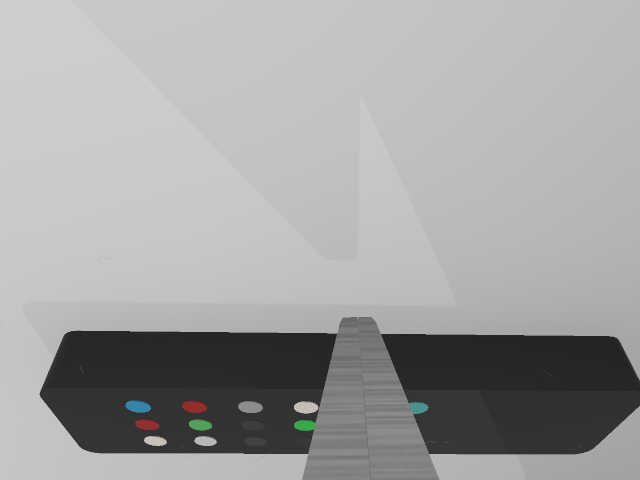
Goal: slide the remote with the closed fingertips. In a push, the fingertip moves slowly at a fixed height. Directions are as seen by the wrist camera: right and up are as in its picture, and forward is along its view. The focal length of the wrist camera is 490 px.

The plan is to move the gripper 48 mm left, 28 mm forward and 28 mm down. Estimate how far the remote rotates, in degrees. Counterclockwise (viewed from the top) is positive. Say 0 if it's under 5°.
12

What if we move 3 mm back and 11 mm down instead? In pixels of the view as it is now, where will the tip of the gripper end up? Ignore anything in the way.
[357, 367]
